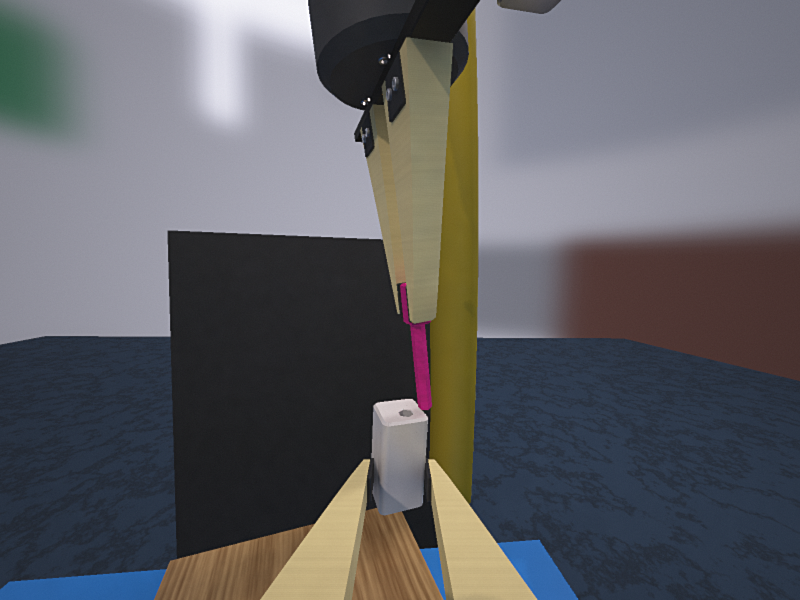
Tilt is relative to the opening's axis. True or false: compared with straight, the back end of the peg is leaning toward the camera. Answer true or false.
true
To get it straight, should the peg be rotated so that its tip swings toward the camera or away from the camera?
Toward the camera
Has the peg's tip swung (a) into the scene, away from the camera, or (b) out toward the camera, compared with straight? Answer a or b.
a
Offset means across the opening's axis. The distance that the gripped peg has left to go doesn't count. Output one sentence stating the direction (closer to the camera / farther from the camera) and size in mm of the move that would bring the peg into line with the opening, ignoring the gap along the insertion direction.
Move it 4 mm closer to the camera.
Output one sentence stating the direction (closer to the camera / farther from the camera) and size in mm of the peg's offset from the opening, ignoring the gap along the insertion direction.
The peg is 4 mm farther from the camera.
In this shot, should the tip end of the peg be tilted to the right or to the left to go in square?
It should be tilted to the left.
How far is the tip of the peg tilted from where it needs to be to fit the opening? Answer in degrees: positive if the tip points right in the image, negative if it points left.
+8.2°
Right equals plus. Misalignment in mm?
10 mm
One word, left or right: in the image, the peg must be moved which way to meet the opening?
left
